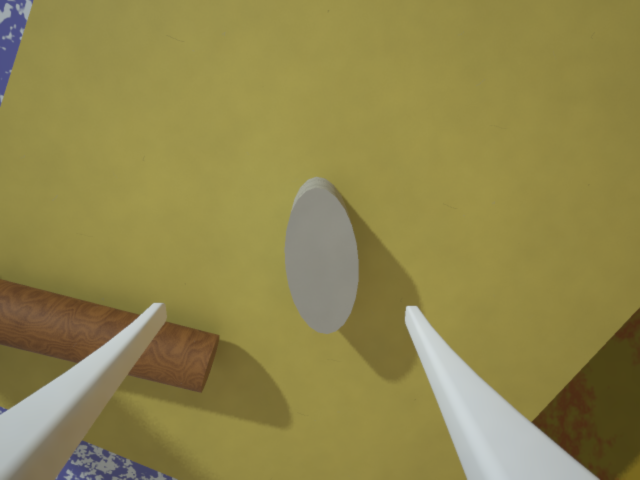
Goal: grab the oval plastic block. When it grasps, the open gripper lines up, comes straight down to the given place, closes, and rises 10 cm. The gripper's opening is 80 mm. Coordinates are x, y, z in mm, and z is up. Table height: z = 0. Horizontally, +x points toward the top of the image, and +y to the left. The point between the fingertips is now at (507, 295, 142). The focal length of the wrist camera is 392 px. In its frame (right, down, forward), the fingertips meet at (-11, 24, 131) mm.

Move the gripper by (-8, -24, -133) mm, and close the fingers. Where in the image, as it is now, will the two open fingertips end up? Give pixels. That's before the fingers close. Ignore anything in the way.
(277, 223) and (398, 225)

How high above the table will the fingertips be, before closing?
9 mm

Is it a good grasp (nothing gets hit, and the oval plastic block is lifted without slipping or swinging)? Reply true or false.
true

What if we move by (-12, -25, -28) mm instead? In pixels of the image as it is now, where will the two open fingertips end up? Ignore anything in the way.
(256, 304) and (449, 306)

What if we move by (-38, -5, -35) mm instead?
(215, 348) and (393, 350)
